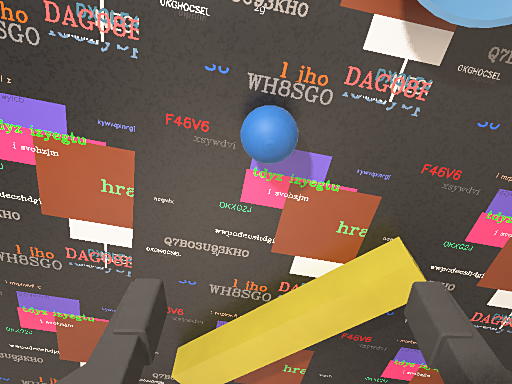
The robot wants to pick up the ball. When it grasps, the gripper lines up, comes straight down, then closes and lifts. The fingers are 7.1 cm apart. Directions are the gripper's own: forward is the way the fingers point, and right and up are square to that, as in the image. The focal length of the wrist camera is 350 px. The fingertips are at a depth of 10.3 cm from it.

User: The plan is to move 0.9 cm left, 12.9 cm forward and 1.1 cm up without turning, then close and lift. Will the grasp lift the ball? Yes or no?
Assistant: Yes
